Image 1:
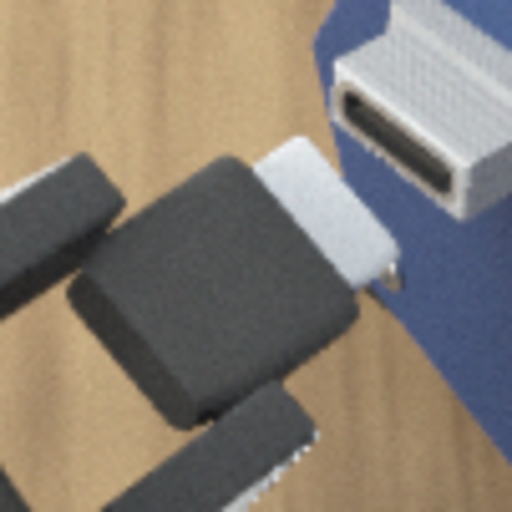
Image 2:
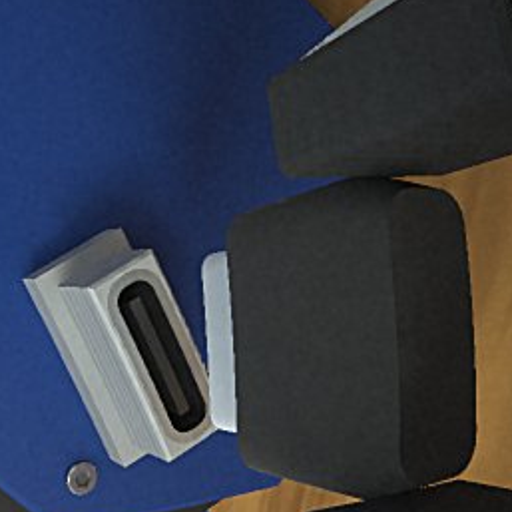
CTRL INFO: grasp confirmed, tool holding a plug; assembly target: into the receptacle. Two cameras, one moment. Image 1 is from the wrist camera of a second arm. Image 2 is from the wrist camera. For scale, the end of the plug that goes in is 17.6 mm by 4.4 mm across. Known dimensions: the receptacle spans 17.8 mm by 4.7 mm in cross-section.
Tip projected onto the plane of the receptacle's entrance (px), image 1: (396, 170)
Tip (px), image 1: (346, 200)
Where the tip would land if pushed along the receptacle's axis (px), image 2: (191, 336)
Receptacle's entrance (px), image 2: (163, 357)
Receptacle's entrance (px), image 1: (396, 142)
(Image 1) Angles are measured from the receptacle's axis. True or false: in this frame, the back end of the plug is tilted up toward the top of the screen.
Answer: False
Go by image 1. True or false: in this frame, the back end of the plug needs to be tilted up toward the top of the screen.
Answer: True
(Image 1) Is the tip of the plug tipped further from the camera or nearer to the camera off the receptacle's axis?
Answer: Further
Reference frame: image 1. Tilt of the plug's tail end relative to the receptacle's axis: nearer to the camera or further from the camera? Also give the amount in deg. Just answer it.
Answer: Nearer, 4°
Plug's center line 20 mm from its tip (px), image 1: (217, 292)
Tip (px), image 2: (225, 341)
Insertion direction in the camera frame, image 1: [0.68, -0.43, 0.60]
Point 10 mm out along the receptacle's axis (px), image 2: (208, 367)
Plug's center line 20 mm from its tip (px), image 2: (337, 338)
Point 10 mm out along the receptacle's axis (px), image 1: (328, 181)
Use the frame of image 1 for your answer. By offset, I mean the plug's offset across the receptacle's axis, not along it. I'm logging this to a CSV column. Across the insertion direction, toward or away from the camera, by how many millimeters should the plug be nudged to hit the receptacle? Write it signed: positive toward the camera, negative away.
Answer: 3.0
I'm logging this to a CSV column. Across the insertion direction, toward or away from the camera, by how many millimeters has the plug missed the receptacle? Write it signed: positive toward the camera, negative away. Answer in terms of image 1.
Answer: -3.0
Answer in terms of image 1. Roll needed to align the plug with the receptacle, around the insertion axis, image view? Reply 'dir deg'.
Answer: ccw 26
